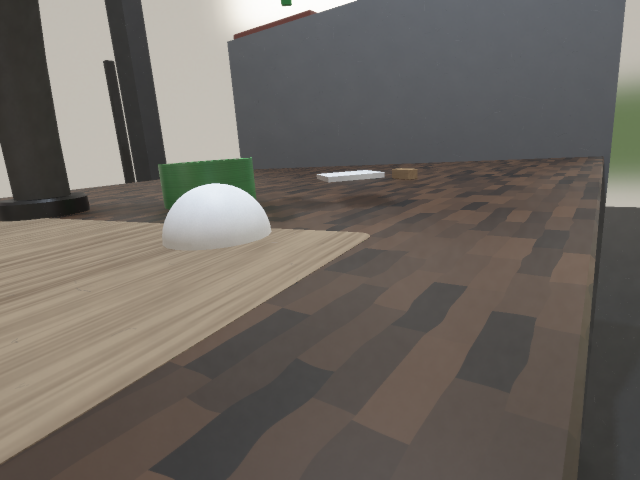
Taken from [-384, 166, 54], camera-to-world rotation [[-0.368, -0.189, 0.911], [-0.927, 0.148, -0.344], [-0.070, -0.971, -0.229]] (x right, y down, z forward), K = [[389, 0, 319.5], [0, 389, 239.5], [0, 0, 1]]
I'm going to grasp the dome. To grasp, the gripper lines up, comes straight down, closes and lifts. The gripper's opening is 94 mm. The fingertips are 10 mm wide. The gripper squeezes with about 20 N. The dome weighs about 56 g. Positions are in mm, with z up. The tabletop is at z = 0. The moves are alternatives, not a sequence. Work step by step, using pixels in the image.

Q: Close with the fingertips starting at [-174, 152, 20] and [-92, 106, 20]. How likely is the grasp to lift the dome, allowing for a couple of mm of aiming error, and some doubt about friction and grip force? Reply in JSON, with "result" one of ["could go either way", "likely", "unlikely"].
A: Open fingertips: [201, 221] and [255, 197]
Their height above the table: 20 mm
Way in: clear.
The fingers overlap it by 13 mm from their tips.
They meet a corner or a slope.
That's too steep for friction to hold.
Answer: {"result": "unlikely"}

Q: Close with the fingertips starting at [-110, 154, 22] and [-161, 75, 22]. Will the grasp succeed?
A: Open fingertips: [190, 205] and [328, 199]
Their height above the table: 22 mm
Way in: a finger hits the dome at [189, 191].
Answer: No.
